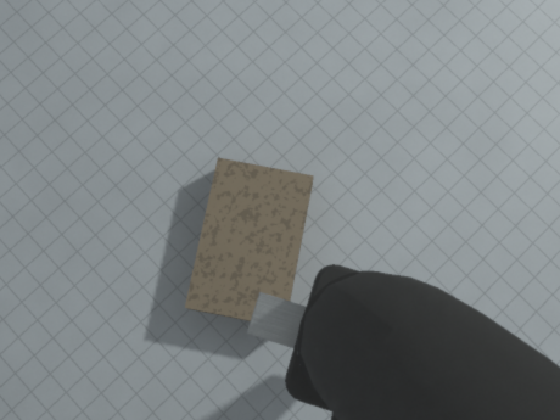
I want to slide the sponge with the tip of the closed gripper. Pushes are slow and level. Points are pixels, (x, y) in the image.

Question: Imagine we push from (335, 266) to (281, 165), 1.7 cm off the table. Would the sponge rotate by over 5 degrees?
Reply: Yes.
